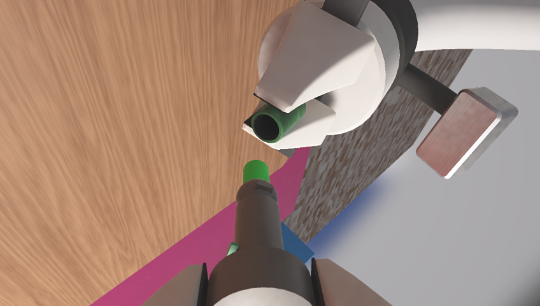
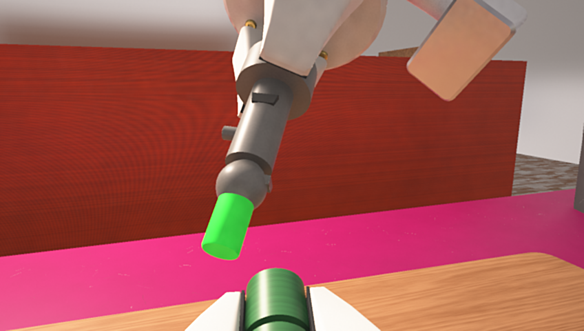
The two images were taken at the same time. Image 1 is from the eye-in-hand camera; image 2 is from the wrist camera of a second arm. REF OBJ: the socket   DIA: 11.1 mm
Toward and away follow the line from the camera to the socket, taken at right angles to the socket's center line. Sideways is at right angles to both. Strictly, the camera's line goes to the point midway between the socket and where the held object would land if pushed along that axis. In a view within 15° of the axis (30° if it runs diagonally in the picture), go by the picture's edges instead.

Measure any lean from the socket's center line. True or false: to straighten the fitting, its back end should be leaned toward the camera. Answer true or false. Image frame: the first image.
false
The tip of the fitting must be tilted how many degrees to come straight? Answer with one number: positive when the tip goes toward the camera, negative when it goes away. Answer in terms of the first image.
+25°
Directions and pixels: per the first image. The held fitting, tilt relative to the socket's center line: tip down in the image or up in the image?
Up
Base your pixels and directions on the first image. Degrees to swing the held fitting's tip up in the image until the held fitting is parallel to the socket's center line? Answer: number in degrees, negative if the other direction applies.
-20
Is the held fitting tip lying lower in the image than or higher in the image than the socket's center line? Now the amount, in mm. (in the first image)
Lower, 9 mm
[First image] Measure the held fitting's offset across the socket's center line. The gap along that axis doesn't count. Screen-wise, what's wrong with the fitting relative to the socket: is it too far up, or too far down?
It's too far down on the screen.
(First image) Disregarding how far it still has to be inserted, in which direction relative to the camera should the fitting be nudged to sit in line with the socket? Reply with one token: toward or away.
toward
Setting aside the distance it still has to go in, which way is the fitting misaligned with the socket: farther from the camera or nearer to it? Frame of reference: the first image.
Farther
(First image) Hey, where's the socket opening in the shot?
(266, 127)
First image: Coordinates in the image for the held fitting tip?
(255, 170)
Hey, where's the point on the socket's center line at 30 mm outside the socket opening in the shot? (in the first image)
(221, 168)
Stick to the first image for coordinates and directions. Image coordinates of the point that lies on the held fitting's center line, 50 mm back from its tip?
(259, 265)
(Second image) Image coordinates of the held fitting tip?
(219, 251)
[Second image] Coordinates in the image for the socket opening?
(275, 289)
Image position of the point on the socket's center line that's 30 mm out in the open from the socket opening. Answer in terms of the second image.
(272, 217)
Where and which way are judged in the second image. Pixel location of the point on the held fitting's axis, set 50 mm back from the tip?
(268, 108)
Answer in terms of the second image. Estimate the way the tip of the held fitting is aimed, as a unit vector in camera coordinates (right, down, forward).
[-0.21, 0.79, -0.57]
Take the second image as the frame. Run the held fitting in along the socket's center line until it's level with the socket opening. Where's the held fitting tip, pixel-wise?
(216, 276)
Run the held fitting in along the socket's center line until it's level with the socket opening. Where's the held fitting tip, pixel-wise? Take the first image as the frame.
(266, 159)
